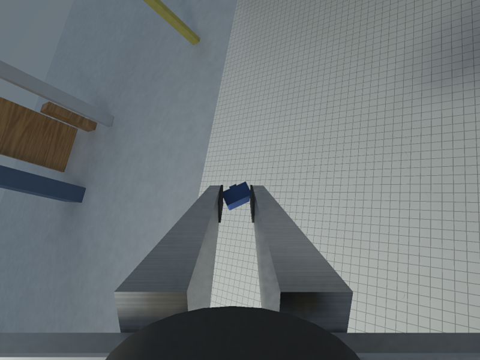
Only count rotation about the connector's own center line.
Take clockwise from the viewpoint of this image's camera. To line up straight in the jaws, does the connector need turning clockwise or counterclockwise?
clockwise

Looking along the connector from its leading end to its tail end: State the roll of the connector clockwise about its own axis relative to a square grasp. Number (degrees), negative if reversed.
25

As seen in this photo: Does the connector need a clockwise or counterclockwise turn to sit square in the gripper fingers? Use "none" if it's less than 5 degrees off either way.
clockwise

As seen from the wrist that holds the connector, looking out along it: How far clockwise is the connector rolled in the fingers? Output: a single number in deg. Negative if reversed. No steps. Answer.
-25
